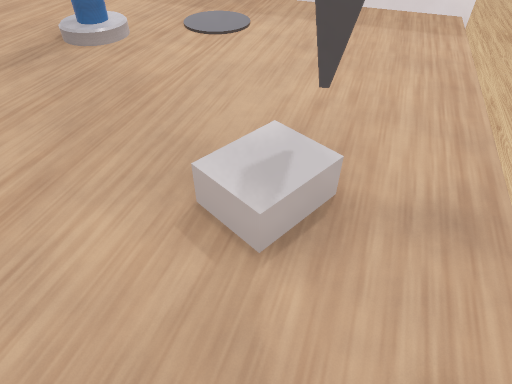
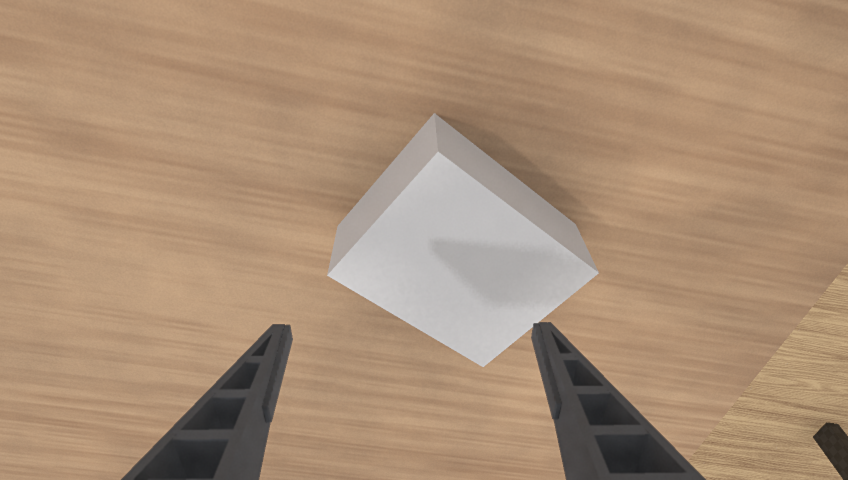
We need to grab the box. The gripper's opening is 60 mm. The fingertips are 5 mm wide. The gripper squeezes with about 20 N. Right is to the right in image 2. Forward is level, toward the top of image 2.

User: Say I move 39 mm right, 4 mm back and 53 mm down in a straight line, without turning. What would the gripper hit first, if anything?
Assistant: Nothing
